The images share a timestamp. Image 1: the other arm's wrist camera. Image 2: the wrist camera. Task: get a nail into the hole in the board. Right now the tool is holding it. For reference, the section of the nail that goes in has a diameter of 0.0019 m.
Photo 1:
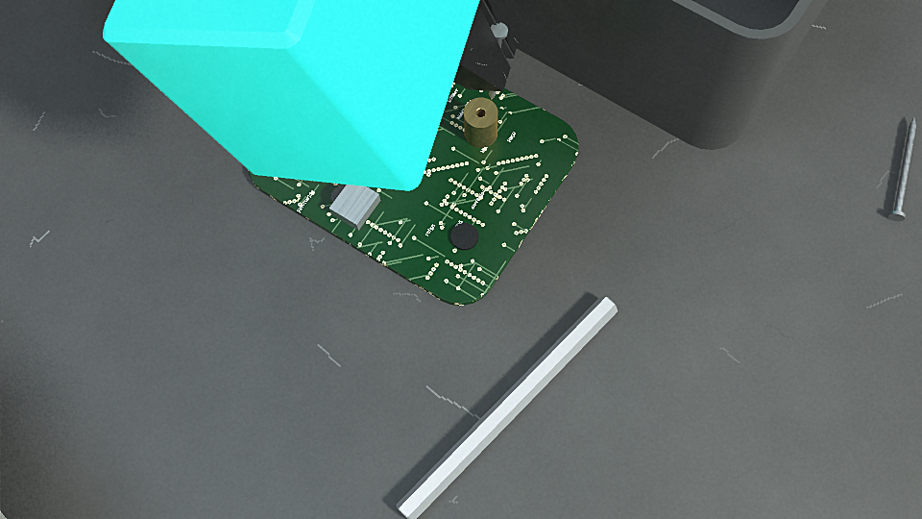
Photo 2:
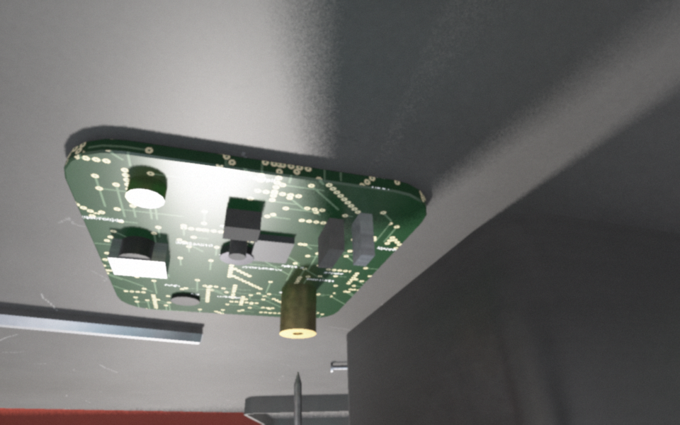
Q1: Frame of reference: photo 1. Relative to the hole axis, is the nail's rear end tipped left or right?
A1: right

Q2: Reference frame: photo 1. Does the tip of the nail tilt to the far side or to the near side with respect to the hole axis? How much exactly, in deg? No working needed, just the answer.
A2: 0°

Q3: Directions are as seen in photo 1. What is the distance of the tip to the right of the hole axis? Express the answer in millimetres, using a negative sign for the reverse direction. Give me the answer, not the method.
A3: 2.9

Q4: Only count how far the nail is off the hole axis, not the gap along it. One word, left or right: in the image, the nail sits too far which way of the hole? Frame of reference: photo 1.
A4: right

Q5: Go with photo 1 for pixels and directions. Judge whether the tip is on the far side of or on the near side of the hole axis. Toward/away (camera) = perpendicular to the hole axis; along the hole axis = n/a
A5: near side

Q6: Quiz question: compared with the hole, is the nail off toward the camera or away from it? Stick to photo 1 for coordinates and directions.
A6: Toward it

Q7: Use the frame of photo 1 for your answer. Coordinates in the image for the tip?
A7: [491, 99]

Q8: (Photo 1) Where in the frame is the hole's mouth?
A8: [480, 112]

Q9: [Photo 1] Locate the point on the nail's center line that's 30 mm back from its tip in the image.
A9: [498, 35]

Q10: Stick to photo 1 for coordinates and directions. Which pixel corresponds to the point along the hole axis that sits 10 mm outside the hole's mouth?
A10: [480, 94]

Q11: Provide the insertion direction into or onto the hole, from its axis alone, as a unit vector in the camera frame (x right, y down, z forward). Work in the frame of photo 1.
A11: [0.02, 0.36, 0.93]

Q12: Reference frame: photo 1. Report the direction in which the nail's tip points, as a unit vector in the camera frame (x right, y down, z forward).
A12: [-0.03, 0.36, 0.93]

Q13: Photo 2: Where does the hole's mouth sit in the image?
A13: [298, 333]

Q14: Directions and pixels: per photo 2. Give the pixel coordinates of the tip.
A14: [298, 371]

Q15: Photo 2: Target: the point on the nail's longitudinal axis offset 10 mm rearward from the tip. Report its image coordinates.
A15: [297, 415]

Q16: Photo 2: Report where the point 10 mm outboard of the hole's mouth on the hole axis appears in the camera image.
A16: [297, 374]

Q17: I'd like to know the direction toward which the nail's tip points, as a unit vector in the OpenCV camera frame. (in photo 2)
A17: [-0.04, -0.89, 0.45]

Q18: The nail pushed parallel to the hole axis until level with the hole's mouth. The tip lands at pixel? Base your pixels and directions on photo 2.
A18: [298, 336]

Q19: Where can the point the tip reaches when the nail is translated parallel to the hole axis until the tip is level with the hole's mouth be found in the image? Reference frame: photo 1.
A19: [491, 115]

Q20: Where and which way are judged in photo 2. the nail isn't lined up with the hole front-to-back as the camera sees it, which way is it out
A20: back, away from the camera

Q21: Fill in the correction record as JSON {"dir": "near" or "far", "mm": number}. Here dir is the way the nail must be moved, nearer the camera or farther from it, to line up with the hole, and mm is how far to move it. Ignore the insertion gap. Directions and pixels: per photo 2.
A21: {"dir": "near", "mm": 3.0}
